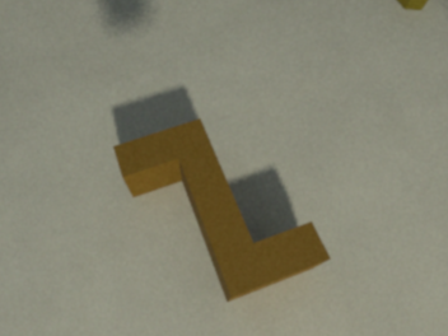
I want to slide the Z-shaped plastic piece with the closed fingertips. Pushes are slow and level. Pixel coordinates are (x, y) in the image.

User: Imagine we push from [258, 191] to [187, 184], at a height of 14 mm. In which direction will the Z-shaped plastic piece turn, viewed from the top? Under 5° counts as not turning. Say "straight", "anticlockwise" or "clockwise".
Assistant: anticlockwise
